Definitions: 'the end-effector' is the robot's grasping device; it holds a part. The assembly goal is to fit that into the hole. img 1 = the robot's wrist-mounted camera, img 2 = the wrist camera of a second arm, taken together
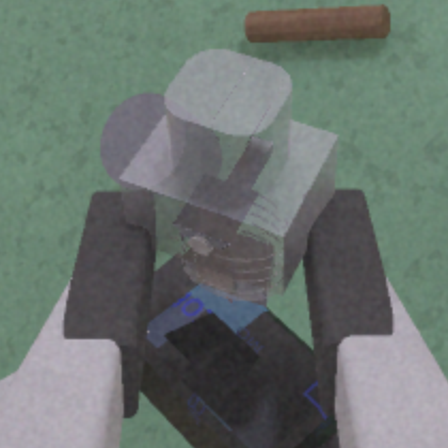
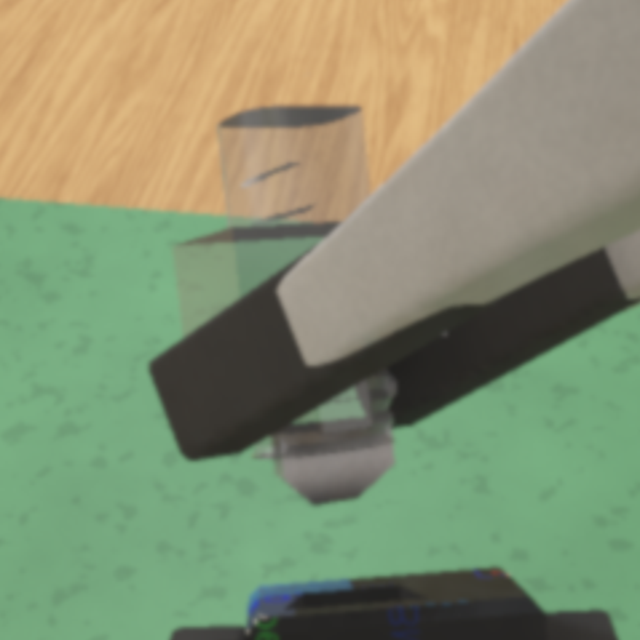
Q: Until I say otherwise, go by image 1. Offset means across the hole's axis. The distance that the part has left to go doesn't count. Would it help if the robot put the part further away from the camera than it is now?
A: No
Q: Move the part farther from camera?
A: No
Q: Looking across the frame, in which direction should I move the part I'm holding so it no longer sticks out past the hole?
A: To the left.
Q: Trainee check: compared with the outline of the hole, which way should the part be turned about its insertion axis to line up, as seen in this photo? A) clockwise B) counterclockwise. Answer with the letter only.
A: A
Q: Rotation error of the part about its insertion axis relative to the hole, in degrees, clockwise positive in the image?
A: -22
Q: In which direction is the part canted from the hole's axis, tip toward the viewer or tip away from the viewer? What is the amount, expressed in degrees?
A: Toward, 2°
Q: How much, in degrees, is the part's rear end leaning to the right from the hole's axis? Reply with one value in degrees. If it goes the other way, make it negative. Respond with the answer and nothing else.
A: -1
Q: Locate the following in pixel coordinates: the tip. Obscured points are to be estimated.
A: [235, 287]
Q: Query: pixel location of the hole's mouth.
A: [215, 350]
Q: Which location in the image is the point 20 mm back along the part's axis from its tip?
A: [232, 209]
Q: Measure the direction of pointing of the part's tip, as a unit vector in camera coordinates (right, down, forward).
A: [0.00, 0.70, 0.71]
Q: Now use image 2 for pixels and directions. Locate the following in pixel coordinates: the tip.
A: [330, 501]
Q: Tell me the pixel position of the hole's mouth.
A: [354, 596]
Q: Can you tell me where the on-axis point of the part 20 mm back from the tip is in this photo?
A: [312, 331]
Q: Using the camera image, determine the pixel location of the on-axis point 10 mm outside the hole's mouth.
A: [348, 510]
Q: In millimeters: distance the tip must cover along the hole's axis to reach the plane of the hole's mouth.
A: 10 mm
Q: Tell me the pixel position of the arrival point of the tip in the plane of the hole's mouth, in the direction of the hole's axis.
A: [336, 587]
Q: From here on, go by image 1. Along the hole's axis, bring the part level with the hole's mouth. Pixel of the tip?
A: [235, 322]
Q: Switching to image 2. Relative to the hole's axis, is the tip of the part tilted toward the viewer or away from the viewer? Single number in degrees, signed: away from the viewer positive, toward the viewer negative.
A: 0
